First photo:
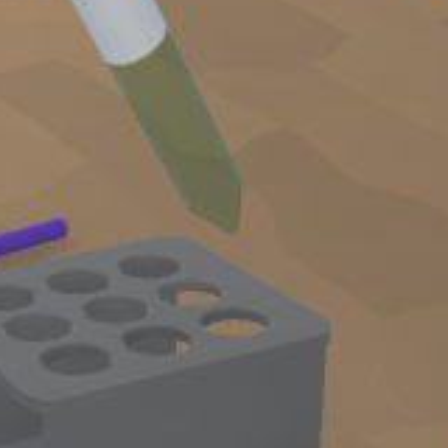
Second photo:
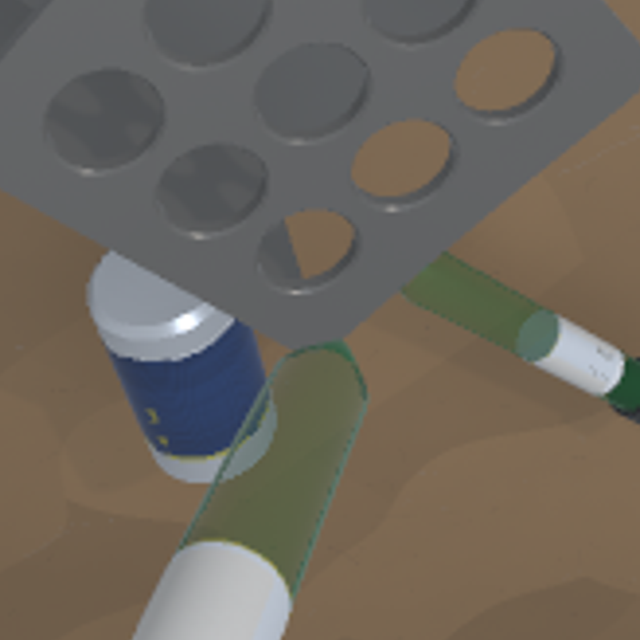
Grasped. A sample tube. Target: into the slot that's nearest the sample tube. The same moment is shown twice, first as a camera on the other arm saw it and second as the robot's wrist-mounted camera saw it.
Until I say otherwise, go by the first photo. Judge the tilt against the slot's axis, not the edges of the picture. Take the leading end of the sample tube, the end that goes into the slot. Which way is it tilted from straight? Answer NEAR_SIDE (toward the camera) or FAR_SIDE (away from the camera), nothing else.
FAR_SIDE
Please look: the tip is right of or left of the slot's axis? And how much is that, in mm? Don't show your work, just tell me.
1.4 mm left
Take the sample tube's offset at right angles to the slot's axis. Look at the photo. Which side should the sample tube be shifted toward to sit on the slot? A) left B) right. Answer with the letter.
B
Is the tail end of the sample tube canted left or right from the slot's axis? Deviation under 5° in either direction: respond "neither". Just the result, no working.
left
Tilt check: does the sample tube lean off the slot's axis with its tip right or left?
right
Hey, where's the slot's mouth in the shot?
(235, 321)
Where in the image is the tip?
(232, 228)
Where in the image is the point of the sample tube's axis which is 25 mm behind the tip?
(192, 150)
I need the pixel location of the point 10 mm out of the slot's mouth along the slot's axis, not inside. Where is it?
(236, 282)
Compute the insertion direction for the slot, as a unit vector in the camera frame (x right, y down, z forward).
[0.05, 0.88, 0.48]
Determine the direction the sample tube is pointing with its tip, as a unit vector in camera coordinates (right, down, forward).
[0.46, 0.58, 0.67]
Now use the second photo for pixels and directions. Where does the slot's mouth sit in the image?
(307, 253)
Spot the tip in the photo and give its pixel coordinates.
(338, 350)
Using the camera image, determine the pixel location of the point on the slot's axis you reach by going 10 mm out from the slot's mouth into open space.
(321, 294)
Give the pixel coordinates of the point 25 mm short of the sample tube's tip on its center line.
(296, 440)
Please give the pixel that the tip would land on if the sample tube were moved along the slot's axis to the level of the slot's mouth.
(304, 247)
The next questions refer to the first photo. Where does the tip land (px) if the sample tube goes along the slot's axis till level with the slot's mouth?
(230, 321)
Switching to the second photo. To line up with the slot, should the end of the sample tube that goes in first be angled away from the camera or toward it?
toward
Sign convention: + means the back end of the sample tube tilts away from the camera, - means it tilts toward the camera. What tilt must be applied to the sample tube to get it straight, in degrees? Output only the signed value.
+24.3
